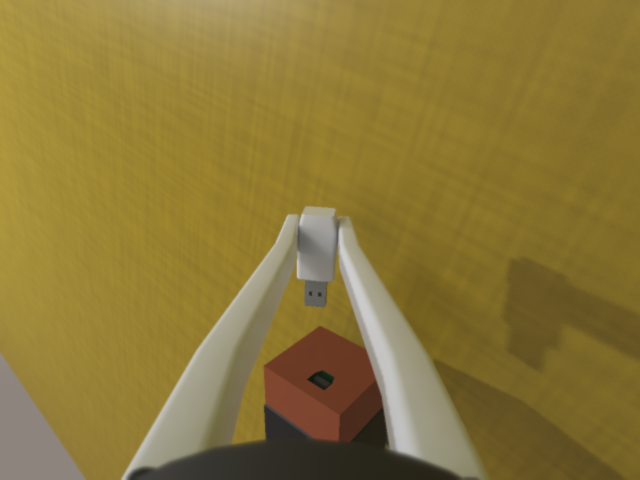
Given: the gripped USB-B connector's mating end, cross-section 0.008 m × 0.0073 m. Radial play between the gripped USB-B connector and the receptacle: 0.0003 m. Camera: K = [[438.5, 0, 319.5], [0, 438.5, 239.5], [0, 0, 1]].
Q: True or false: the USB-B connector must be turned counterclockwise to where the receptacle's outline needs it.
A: False
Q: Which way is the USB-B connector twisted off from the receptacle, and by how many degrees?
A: Counterclockwise, 33°
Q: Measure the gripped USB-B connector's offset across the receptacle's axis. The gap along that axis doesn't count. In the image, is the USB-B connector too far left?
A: Yes
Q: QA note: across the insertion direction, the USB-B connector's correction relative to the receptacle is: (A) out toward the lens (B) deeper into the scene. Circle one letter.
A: A
